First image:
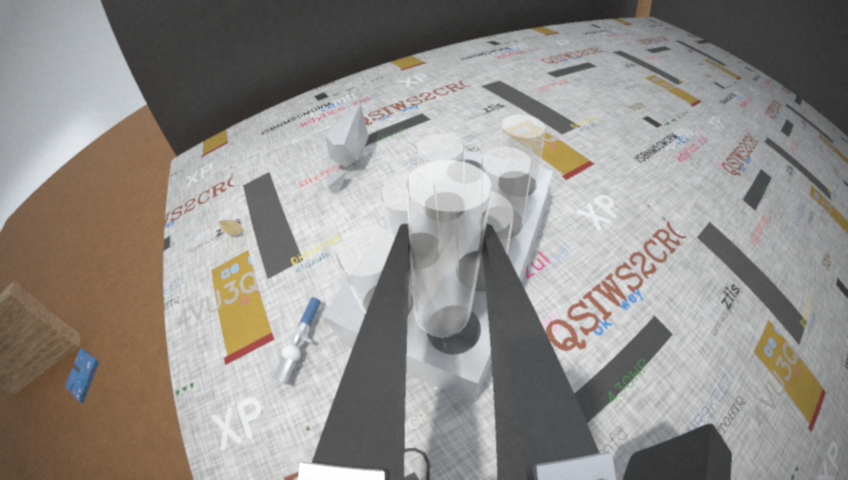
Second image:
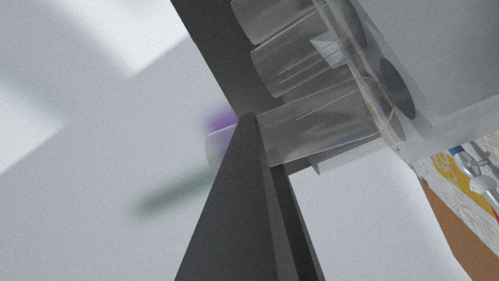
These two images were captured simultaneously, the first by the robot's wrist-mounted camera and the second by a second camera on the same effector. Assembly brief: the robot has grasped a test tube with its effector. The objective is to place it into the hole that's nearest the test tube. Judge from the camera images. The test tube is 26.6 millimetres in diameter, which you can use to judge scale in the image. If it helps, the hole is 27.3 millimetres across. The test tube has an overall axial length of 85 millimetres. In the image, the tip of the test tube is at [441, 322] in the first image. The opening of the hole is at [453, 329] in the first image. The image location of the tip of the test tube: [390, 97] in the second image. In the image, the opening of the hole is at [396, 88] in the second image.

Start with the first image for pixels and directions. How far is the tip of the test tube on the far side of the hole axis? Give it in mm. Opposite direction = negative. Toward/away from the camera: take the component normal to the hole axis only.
3.4
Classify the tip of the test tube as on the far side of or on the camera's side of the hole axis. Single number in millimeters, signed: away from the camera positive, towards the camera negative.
3.4
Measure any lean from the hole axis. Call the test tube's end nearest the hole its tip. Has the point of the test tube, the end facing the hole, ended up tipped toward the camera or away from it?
Toward the camera
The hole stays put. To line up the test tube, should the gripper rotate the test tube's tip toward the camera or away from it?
Rotate the tip 4° away from the camera.
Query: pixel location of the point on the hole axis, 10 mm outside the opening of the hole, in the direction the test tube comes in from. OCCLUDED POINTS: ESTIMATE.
[453, 320]
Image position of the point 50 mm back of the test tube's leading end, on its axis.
[445, 257]
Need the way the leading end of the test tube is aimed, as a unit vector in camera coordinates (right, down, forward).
[0.00, 0.69, 0.72]
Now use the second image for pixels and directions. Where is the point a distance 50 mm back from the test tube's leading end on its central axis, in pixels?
[280, 135]
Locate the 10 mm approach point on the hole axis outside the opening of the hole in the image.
[370, 100]
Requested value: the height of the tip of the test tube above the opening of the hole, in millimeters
1.8 mm
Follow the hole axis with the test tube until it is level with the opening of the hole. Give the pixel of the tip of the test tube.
[395, 95]
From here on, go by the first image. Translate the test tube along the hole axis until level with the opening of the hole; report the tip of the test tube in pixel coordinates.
[441, 324]
